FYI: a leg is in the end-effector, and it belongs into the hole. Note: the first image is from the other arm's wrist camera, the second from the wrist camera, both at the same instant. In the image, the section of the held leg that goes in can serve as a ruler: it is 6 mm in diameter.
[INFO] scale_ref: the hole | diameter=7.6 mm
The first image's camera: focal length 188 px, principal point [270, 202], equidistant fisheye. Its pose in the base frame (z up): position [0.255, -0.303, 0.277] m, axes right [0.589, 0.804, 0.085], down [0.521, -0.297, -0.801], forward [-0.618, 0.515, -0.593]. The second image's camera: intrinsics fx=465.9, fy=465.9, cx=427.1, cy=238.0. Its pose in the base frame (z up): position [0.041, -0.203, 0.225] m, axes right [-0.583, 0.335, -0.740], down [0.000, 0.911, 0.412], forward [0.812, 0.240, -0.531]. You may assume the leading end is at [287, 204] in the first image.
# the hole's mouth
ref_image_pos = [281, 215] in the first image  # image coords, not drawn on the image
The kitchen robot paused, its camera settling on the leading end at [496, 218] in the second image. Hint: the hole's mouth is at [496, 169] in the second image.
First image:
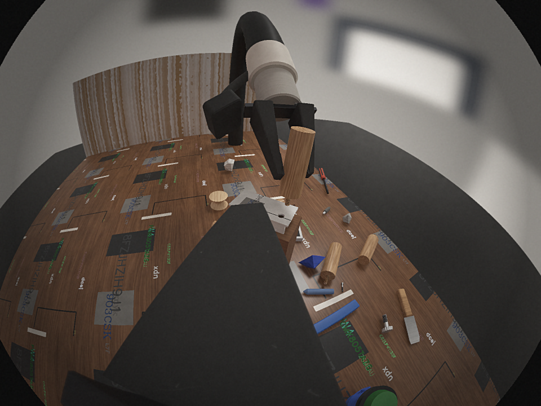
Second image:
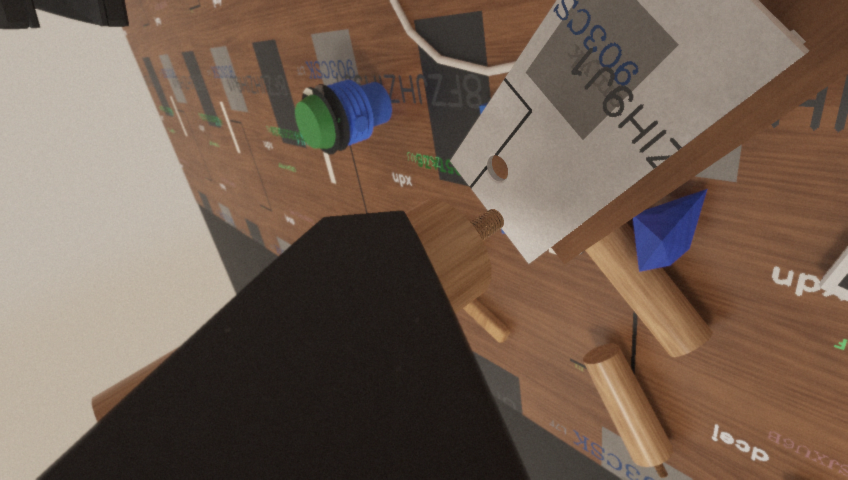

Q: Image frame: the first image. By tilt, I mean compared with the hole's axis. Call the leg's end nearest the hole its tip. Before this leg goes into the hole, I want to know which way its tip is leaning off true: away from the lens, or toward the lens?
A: Toward the lens
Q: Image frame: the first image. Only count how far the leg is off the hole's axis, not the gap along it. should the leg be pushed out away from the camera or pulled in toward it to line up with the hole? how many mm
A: pulled in toward the camera, 11 mm
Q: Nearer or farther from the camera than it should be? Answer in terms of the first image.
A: farther
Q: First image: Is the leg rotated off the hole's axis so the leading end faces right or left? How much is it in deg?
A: left, 3°
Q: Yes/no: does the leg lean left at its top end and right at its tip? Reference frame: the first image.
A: no
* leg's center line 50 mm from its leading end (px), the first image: [295, 166]
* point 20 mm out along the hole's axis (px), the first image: [283, 201]
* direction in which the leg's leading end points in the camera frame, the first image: [-0.13, 0.81, 0.57]
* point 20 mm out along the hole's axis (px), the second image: [443, 195]
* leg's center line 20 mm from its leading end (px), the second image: [441, 254]
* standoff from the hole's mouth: 9 mm
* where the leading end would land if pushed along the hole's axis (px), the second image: [518, 205]
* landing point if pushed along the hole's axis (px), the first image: [286, 210]
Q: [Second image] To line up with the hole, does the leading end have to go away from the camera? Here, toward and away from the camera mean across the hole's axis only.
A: yes
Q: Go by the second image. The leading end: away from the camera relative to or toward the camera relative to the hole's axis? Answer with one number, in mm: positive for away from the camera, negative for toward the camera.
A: -1
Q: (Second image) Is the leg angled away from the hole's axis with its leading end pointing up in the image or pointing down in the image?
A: up
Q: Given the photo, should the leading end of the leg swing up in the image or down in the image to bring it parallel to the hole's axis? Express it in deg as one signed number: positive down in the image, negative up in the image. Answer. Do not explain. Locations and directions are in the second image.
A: 3
